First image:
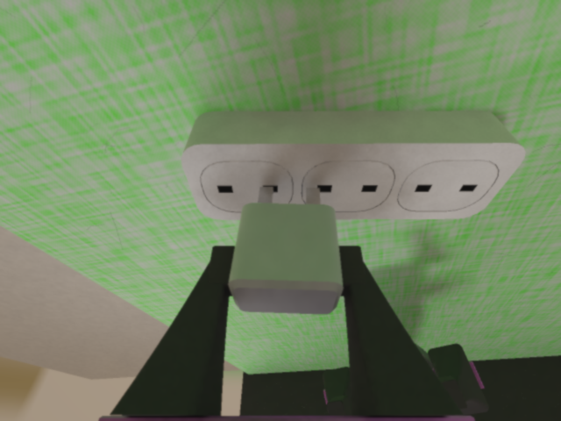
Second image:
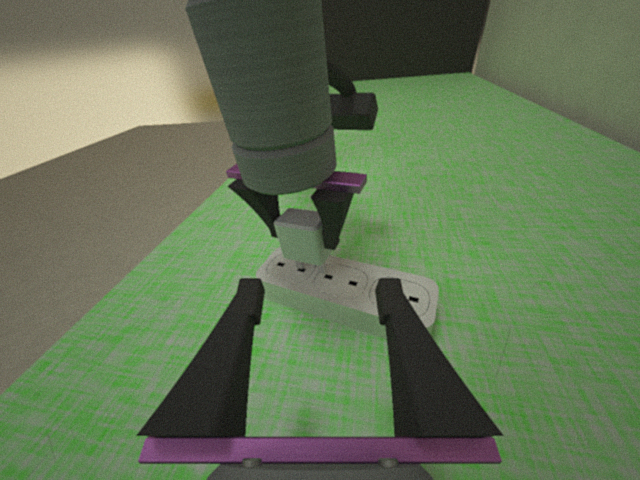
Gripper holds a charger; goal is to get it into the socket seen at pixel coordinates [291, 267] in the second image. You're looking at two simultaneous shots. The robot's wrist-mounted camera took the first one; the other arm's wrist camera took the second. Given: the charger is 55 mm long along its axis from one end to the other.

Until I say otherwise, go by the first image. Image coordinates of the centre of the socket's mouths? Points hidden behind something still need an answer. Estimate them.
(247, 189)
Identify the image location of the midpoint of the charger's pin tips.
(289, 189)
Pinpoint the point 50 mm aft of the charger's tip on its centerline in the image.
(285, 288)
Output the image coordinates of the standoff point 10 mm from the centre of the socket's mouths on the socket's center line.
(246, 204)
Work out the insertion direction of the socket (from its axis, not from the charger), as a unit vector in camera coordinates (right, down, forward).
[-0.01, -0.75, 0.66]
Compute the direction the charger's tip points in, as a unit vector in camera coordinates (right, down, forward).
[0.03, -0.75, 0.66]
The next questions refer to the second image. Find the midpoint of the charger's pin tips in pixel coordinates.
(311, 269)
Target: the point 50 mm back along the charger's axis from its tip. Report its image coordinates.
(301, 222)
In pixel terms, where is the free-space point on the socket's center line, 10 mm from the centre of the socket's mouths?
(289, 258)
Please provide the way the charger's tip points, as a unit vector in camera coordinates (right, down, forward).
[0.13, 0.80, 0.59]
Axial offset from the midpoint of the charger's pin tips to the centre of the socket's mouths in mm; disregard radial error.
1.7 mm
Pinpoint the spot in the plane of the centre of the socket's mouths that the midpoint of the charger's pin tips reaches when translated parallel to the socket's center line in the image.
(311, 271)
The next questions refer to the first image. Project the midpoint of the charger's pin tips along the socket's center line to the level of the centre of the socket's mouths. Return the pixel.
(289, 186)
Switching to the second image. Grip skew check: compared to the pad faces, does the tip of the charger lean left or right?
Right
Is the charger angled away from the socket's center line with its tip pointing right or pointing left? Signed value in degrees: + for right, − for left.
2.0
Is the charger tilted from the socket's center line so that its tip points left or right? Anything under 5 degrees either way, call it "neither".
neither
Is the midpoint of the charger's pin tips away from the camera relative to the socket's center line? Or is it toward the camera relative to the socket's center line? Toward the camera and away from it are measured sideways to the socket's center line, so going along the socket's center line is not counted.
Toward
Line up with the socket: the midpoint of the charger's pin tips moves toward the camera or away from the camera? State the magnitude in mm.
Away, 10.5 mm
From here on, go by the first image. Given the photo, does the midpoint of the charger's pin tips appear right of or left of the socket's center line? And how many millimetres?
Right, 20.2 mm
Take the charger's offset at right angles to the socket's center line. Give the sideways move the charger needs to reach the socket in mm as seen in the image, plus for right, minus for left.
-20.2 mm
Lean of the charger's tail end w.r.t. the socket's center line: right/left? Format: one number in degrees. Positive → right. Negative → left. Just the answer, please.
-2.3
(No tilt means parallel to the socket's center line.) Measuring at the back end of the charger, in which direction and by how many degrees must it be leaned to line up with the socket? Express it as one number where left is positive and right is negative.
-2.3°
